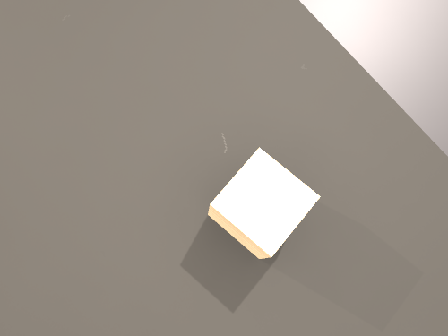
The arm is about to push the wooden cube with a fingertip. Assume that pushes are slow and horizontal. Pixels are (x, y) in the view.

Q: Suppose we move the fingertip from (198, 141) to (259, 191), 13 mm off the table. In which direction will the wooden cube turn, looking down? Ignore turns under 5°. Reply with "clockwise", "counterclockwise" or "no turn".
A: clockwise
